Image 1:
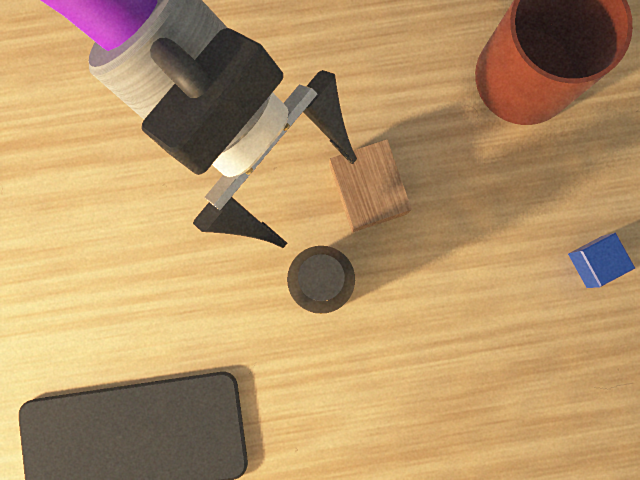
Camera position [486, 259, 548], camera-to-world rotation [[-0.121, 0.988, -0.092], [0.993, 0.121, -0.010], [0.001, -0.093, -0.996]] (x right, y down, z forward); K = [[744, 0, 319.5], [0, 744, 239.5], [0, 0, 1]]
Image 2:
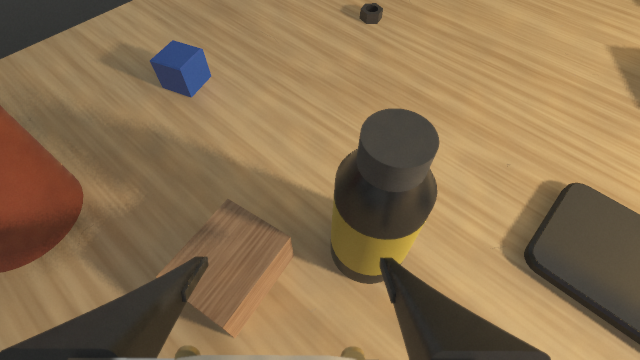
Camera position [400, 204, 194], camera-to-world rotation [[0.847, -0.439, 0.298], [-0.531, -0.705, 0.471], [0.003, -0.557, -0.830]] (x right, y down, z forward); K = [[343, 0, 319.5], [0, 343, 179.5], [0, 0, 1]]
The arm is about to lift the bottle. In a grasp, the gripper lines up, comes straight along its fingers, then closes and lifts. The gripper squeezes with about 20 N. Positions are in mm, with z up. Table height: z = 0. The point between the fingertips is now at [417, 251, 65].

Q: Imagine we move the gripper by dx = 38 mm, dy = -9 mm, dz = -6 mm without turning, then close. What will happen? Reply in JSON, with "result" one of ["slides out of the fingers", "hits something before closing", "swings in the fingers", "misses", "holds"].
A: {"result": "slides out of the fingers"}

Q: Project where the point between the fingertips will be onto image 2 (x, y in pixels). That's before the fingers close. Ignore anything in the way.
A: [382, 237]
